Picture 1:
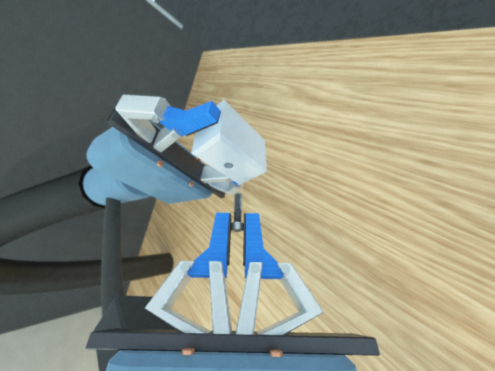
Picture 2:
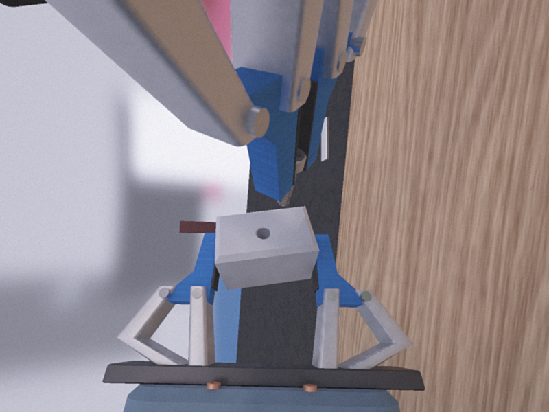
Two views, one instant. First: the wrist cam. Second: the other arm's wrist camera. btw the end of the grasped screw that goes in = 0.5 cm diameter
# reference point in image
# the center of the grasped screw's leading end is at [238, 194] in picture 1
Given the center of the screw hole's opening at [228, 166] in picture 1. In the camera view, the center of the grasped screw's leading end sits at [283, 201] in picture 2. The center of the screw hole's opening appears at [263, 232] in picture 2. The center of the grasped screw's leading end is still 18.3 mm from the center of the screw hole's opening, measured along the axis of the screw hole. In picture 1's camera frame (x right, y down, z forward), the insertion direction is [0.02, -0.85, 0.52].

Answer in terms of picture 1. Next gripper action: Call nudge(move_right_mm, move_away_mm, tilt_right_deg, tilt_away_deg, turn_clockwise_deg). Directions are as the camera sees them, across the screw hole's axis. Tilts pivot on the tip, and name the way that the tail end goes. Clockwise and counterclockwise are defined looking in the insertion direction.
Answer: nudge(-7.3, -5.6, -1, -8, 0)
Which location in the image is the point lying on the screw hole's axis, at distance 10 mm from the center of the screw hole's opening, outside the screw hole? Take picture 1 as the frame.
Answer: [227, 178]
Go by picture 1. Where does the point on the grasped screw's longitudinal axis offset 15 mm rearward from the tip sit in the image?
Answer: [237, 216]
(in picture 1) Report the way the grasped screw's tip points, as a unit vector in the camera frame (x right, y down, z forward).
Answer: [0.02, -0.92, 0.40]
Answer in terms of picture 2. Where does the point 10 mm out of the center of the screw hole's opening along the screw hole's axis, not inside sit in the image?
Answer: [262, 219]
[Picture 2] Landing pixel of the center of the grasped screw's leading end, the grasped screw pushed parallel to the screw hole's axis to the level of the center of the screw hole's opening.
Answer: [282, 228]
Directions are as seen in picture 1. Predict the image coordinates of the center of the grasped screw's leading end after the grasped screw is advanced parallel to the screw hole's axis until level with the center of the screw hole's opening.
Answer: [239, 171]
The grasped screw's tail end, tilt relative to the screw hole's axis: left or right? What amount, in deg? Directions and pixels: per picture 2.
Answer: Hard to tell from this view: probably between 15.0° left and 22.0° right. A closer look or another angle would help.
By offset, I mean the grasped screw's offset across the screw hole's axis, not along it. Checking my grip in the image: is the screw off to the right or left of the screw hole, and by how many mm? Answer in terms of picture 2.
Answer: Right, 8.9 mm
